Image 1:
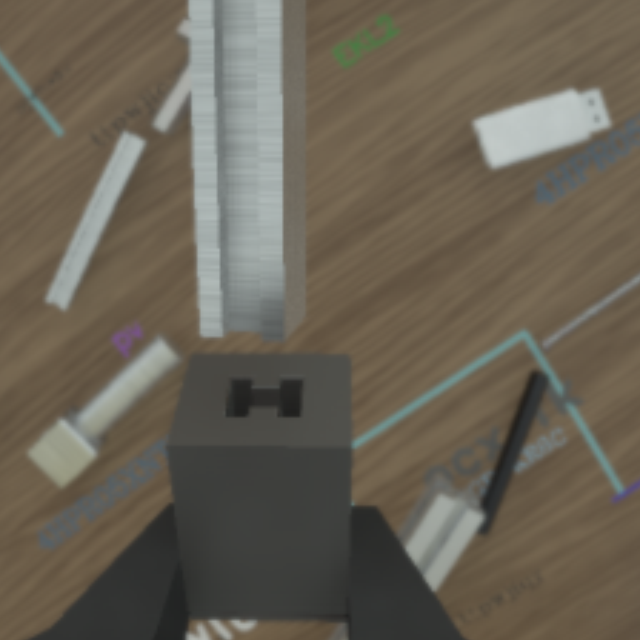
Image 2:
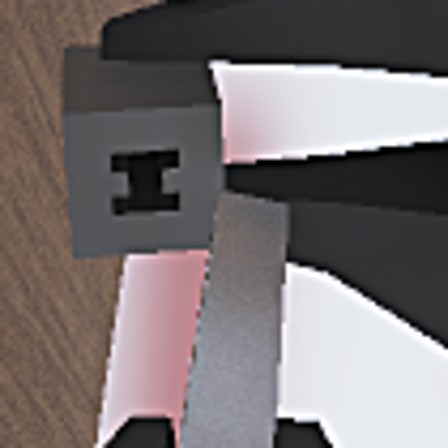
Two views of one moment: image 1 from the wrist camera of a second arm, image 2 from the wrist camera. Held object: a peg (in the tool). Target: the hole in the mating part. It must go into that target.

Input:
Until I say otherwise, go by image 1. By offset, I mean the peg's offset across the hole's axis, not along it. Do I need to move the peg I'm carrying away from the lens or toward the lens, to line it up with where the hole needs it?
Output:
I need to move it away from the lens.

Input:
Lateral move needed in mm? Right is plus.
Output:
1 mm

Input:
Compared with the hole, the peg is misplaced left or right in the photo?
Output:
Left

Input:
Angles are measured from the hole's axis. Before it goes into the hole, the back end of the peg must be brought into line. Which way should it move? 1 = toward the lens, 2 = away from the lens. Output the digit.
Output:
1

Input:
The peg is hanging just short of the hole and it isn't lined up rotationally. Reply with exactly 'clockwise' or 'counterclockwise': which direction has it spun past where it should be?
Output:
clockwise

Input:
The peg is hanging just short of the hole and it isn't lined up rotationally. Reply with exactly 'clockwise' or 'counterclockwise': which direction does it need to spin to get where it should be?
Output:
counterclockwise

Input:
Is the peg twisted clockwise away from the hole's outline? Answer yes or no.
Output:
Yes
